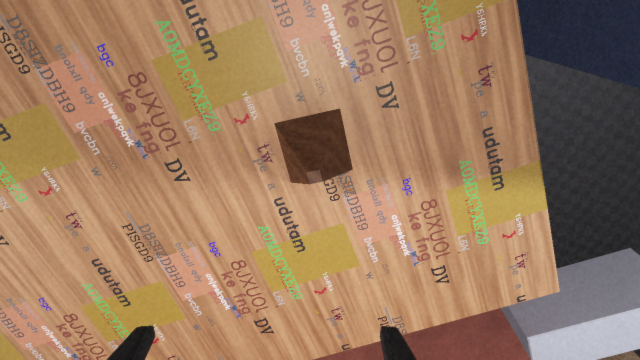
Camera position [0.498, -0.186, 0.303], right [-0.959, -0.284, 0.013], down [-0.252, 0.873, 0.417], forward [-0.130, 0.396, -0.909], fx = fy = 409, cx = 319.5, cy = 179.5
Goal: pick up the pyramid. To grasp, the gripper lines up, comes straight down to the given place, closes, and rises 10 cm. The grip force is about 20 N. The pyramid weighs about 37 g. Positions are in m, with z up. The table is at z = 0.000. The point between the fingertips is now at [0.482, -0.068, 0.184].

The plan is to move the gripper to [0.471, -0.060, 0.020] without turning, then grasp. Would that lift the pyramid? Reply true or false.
false

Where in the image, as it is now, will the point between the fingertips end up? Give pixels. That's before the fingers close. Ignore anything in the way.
[302, 178]

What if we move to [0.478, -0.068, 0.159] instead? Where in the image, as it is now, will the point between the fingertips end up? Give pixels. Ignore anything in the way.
[282, 289]

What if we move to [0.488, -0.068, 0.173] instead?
[256, 306]

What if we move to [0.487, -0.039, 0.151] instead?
[251, 320]

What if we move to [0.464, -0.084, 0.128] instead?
[322, 230]
